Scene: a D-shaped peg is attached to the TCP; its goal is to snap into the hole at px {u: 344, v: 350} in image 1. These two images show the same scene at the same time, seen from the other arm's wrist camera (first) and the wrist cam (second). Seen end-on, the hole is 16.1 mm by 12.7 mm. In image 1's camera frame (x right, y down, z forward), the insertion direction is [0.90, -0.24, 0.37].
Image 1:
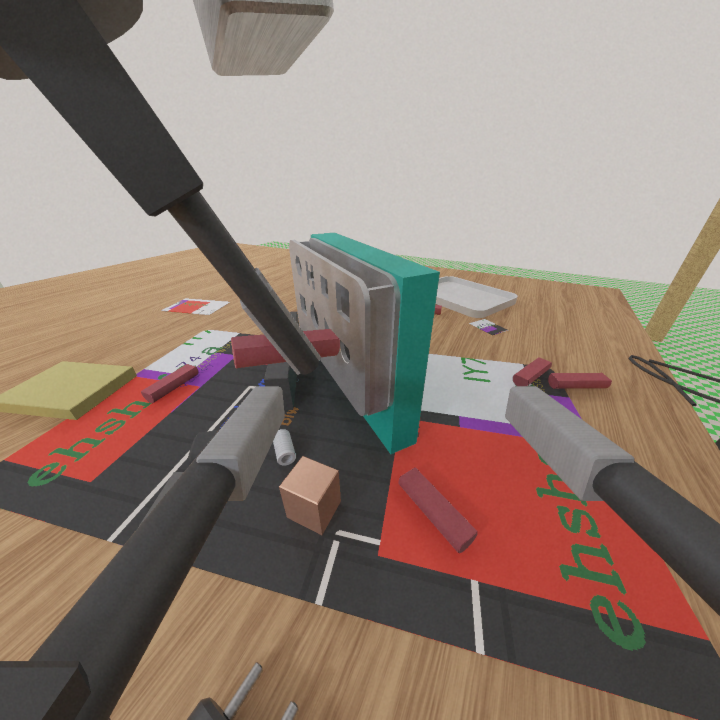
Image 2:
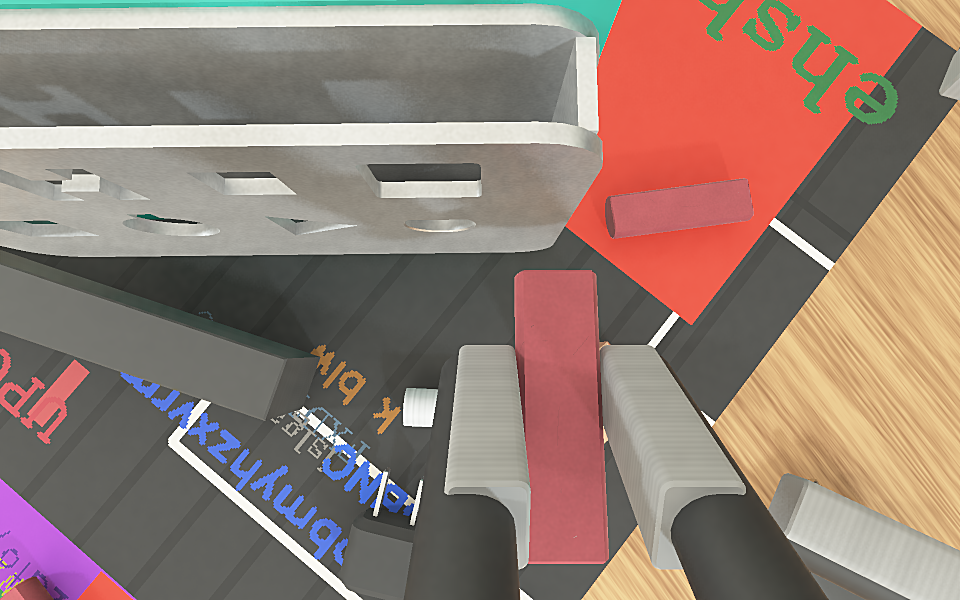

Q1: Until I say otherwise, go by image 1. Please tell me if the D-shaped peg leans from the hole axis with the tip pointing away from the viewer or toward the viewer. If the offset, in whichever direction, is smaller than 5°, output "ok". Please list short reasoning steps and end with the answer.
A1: If it were straight, the D-shaped peg would be seen about 72° from end-on
It's seen about 69° from end-on
Its back end leans 72 - 69 = 3° toward the viewer, so its tip points away from the viewer
Final answer: ok
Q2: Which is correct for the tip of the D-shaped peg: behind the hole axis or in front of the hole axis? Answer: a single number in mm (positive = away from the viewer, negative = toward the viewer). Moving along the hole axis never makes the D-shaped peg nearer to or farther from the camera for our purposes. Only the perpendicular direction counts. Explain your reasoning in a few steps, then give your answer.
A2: Image 1: tip at (334, 341), hole at (344, 350)
Image 2: tip at (554, 275), hole at (439, 224)
Let g be the gap along the axis, d the offset away from image 1's camera, and s the offset downward in image 1
s ≈ -7.0 mm
In image 1 it looks 3.8 mm out along the axis: 0.94 g + 0.33 d + 0.01 s = 3.8
In image 2 it looks 21.8 mm across the axis (right is positive): -0.81 d + 0.59 s = 21.8
Solving: g = 15.4 mm, d = -32.0 mm
Final answer: -32.0
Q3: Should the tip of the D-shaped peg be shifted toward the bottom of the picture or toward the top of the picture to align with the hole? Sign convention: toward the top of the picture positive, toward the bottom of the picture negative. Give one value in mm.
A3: -7.0
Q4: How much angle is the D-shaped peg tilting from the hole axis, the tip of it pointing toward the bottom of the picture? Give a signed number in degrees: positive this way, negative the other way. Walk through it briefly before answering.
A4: Tip at (334, 341)
30 mm back along its center line: (277, 347)
If it were straight, that would be at (278, 354)
The difference has a component of 7.1 px toward the top of the picture
At about 2.05 px/mm, that's 7.1 / 2.05 = 3.5 mm
Its back end leans asin(3.5 / 30) = 7° that way, so its tip points toward the bottom of the picture
Final answer: 7
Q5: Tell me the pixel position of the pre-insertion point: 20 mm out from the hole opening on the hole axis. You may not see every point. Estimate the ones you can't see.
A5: (315, 358)
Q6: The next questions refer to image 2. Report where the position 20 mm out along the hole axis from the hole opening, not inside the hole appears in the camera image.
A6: (440, 310)
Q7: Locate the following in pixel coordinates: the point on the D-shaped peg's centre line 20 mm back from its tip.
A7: (557, 381)
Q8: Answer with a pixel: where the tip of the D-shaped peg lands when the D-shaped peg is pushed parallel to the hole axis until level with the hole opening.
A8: (553, 197)
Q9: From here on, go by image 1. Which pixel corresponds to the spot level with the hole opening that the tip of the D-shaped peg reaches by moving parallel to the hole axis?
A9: (360, 335)
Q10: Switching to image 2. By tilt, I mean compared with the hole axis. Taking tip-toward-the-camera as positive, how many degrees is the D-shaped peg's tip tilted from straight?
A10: -7 degrees
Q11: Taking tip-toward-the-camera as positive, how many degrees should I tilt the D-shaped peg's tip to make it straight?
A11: 7 degrees
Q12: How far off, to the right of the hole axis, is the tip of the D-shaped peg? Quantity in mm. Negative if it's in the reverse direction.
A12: 24.0
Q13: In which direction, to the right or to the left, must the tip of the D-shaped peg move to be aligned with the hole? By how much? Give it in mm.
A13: 24.0 mm left
